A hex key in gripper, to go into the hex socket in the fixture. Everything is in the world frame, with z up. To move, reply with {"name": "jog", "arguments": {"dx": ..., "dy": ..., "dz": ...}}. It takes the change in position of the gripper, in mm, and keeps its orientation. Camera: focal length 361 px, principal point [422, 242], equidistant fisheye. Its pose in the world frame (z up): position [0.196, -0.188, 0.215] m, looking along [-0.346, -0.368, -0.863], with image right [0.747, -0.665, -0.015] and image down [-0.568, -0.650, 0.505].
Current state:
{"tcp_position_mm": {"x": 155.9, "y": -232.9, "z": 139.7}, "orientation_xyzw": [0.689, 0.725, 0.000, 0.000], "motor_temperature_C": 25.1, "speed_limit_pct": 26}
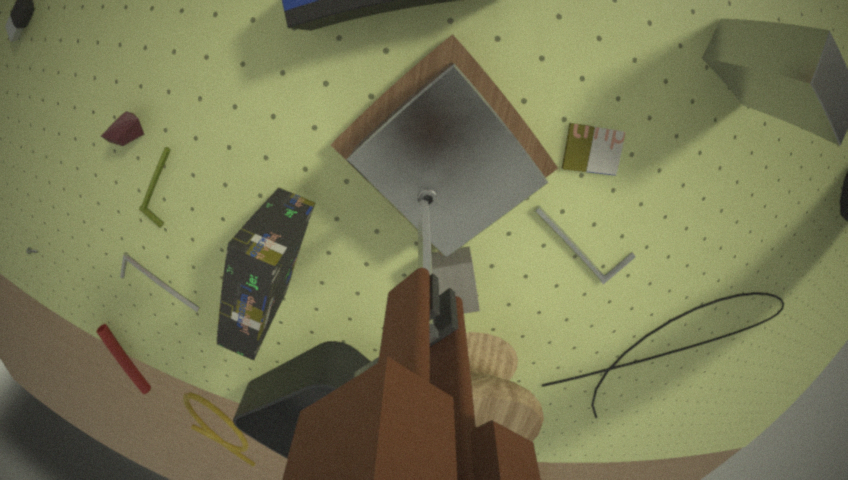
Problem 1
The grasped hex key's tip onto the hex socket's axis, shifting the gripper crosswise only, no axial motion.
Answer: {"name": "jog", "arguments": {"dx": 2.1, "dy": -0.1, "dz": 0.0}}

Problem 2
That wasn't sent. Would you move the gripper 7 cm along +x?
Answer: {"name": "jog", "arguments": {"dx": 70.0, "dy": 0.0, "dz": 0.0}}
